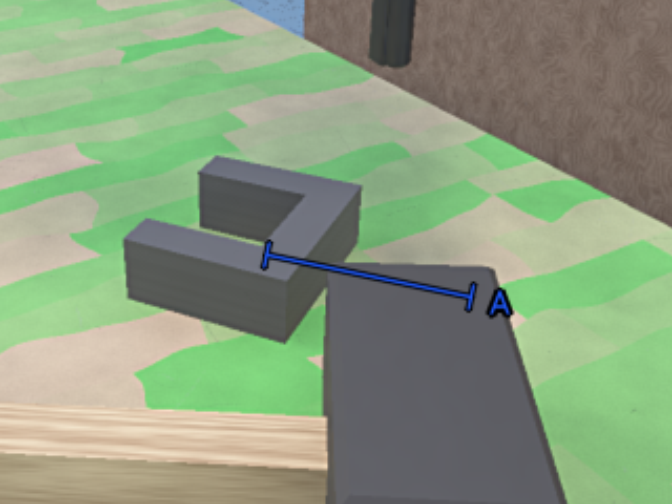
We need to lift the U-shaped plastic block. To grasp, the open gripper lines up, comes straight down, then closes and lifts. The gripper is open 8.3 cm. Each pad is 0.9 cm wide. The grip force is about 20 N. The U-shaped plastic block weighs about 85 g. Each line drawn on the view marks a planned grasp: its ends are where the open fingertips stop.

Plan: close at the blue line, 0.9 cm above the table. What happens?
It's held firmly, and lifts cleanly.
